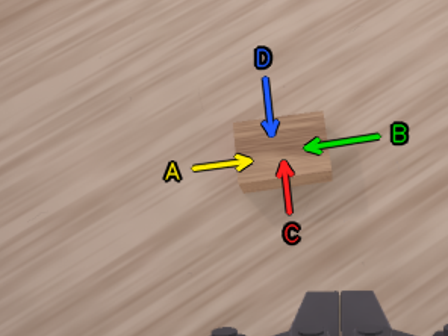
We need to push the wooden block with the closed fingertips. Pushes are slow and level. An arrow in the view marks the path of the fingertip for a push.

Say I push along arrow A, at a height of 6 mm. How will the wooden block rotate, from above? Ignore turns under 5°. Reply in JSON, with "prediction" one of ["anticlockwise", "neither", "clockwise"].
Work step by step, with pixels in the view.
The push goes from [194, 168] to [249, 160].
In the view, it goes mostly right.
The center of mass is at [283, 152].
The push's line passes through the center of mass.
Pushing right, through the center of mass, slides it with almost no turn.
Answer: {"prediction": "neither"}
